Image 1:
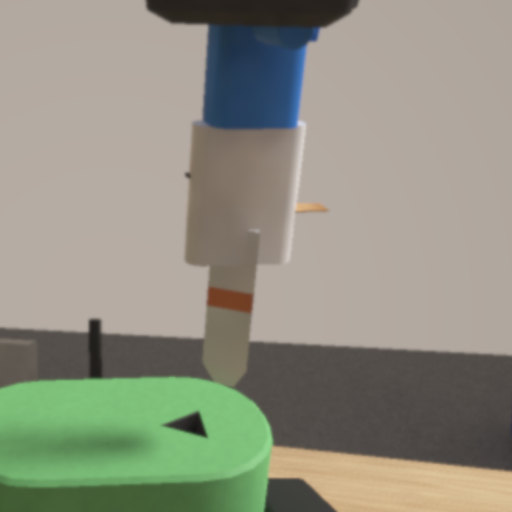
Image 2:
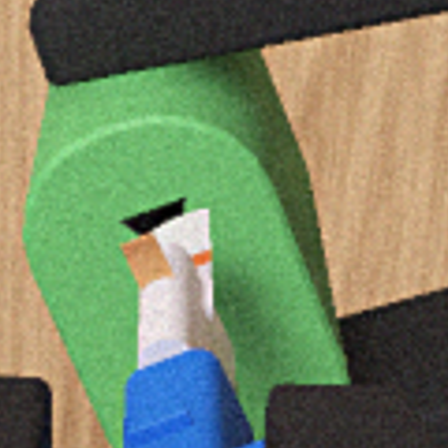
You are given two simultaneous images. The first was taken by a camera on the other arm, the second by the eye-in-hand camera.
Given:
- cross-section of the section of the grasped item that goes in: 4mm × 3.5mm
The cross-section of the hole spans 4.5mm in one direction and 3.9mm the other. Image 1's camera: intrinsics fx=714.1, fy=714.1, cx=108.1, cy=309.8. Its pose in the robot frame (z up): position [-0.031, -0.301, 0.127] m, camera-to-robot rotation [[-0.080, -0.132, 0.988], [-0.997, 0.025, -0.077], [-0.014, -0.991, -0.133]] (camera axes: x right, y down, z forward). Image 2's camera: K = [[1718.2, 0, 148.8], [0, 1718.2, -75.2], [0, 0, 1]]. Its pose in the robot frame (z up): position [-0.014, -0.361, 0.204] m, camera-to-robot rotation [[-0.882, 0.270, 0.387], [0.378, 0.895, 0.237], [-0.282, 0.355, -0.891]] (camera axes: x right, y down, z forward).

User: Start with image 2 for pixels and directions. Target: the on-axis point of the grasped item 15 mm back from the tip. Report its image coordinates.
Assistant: x=188, y=335
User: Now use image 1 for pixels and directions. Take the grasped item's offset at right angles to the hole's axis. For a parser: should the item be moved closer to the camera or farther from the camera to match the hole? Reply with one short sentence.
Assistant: It should be moved farther from the camera.
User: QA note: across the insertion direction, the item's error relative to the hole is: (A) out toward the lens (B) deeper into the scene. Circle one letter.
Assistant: A
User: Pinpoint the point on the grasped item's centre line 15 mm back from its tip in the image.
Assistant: x=239, y=224
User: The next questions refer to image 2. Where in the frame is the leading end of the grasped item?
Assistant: x=186, y=221
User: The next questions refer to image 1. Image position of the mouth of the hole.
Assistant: x=189, y=424
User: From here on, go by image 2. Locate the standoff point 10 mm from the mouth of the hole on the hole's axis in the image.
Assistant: x=159, y=294
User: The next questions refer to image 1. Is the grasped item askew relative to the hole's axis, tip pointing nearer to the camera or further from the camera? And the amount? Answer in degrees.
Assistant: 0 deg
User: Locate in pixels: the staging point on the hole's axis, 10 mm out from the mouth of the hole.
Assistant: x=195, y=333
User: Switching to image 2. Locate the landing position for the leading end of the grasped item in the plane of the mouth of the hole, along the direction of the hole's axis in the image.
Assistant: x=185, y=181
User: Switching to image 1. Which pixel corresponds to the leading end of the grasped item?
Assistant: x=225, y=382
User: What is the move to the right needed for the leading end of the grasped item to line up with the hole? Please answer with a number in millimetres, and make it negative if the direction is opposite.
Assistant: -3.1
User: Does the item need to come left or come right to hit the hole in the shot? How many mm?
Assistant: Left, 3.1 mm
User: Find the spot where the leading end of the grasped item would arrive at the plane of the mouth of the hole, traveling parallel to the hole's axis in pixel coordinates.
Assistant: x=220, y=440
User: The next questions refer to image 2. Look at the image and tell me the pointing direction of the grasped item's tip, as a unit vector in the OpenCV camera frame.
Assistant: [0.01, -0.26, 0.97]
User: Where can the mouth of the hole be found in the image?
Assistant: x=160, y=226
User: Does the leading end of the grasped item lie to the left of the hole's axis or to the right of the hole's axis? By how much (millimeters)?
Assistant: 1.8 mm right
